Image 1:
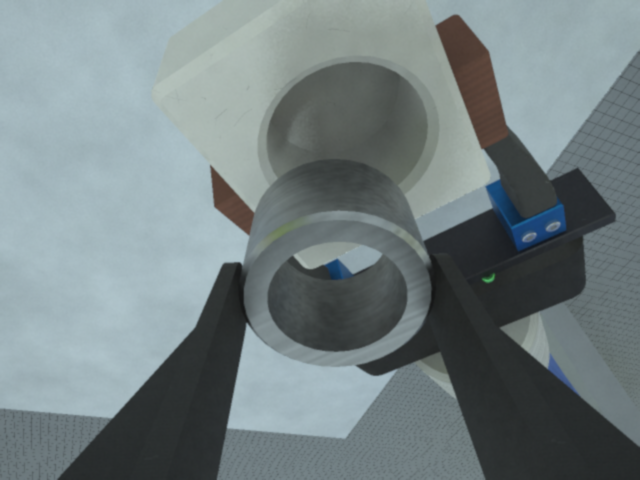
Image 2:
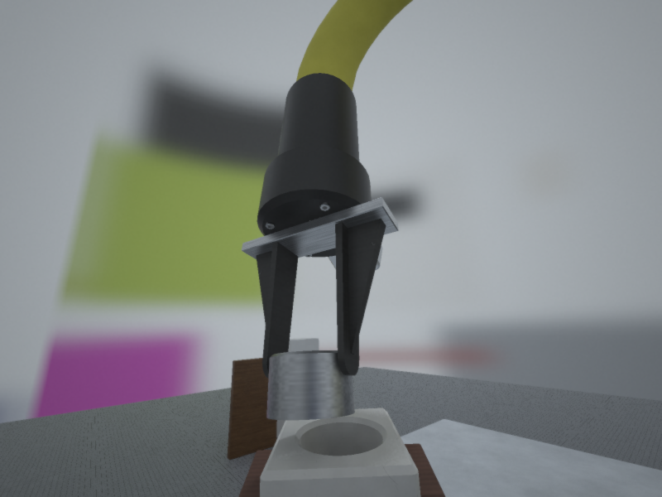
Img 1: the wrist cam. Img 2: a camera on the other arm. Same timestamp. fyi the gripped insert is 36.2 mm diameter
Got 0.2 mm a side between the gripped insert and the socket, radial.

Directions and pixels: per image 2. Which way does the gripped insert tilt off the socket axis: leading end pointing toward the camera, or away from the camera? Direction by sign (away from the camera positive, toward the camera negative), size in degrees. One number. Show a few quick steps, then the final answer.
If it were straight, the gripped insert would be seen about 72° from end-on
It's seen about 85° from end-on
Its tail end leans 85 - 72 = 13° away from the camera, so its leading end points toward the camera
So: -13

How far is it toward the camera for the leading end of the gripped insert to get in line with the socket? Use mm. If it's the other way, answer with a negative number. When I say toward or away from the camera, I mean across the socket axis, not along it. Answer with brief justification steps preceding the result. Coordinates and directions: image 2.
Image 2: leading end at [311, 414], socket at [340, 433]
Image 1: leading end at [332, 234], socket at [349, 147]
Let g be the gap along the axis, d the offset away from image 2's camera, and s the offset to the right in image 2
s ≈ -12.3 mm
In image 2 it looks 6.9 mm out along the axis: 0.94 g + 0.35 d + 0.02 s = 6.9
In image 1 it looks 17.0 mm out along the axis: 0.54 g - 0.81 d - 0.2 s = 17.0
Solving: g = 11.4 mm, d = -10.3 mm
So: -10.3
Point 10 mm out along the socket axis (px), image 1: [357, 173]
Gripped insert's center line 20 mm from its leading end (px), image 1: [336, 289]
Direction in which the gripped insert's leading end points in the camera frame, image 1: [-0.01, -0.53, 0.85]
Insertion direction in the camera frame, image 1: [-0.12, -0.67, 0.73]
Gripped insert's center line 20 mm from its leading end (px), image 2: [310, 362]
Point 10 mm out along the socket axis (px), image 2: [339, 408]
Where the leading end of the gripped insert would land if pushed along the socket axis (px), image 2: [312, 445]
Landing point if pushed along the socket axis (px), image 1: [326, 203]

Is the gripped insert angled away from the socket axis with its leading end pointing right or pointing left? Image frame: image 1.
Right

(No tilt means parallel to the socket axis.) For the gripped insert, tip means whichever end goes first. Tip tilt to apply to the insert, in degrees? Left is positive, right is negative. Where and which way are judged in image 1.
+4°

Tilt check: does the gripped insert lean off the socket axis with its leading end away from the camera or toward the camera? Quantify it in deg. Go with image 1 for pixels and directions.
Away, 12°

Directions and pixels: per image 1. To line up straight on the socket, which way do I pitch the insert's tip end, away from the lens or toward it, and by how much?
Toward the lens, 12°
